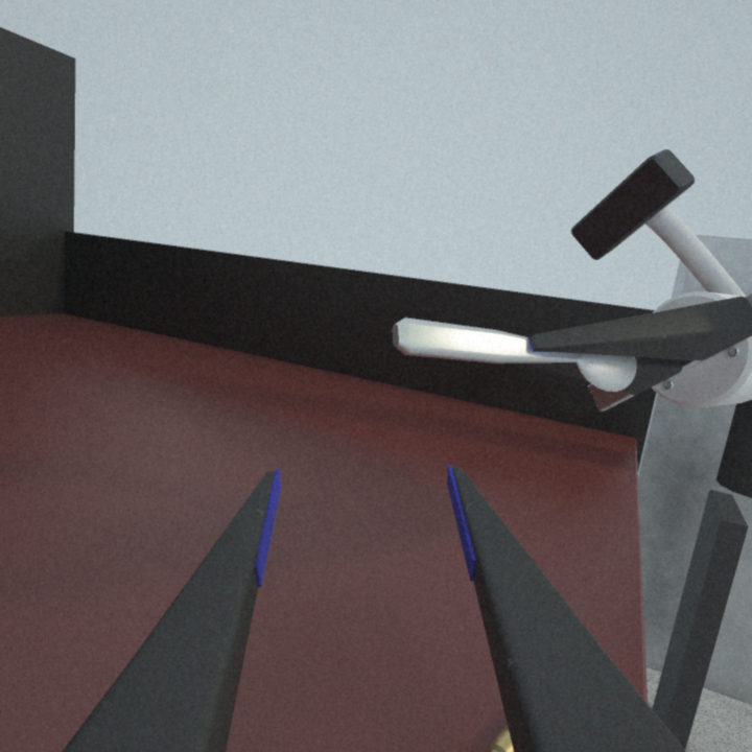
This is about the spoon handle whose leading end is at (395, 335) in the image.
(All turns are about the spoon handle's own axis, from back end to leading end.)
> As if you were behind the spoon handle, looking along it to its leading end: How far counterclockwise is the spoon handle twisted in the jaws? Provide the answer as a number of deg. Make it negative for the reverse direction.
15
